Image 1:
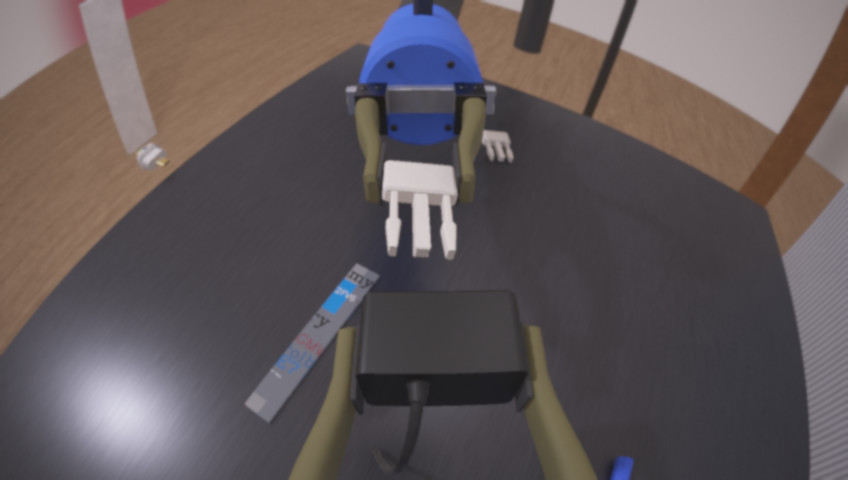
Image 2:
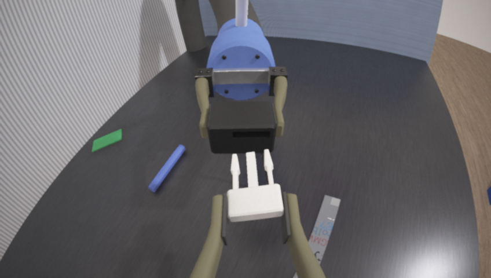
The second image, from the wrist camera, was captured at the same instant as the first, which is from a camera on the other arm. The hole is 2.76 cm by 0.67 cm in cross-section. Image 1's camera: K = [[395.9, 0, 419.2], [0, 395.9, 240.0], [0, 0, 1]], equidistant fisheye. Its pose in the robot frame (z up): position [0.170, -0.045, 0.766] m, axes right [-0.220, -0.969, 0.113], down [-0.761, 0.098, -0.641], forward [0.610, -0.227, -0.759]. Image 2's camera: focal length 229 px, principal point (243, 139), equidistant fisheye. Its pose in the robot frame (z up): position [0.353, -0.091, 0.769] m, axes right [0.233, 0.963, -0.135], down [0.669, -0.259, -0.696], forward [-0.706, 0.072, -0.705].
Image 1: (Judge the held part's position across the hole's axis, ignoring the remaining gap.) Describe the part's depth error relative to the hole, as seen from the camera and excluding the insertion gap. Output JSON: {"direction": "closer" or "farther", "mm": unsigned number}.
{"direction": "closer", "mm": 1}
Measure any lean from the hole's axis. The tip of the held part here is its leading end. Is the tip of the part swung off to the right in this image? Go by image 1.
Yes.
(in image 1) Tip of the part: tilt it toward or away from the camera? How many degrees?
Toward, 3°
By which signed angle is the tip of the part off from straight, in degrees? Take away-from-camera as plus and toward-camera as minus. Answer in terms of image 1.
+3°
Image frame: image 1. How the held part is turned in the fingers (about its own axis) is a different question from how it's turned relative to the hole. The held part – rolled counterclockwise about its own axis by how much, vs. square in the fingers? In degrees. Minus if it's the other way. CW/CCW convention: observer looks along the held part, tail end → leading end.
9
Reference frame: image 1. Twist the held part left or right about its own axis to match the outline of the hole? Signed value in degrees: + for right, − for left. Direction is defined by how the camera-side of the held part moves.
-9
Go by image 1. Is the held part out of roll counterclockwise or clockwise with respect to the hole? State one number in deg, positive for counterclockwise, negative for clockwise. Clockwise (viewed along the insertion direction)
9
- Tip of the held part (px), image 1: (422, 252)
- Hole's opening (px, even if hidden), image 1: (418, 301)
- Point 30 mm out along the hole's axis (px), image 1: (418, 235)
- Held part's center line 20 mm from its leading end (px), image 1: (420, 212)
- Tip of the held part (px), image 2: (250, 154)
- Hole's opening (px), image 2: (251, 134)
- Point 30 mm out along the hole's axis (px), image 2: (253, 168)
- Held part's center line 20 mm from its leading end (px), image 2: (252, 178)
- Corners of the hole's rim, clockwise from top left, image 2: (232, 131), (270, 131), (269, 137), (232, 138)
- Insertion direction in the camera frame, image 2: [-0.01, -0.73, 0.69]
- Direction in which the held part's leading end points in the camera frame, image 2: [-0.04, -0.69, 0.72]
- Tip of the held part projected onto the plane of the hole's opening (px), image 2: (249, 133)
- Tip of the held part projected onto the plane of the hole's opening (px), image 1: (422, 299)
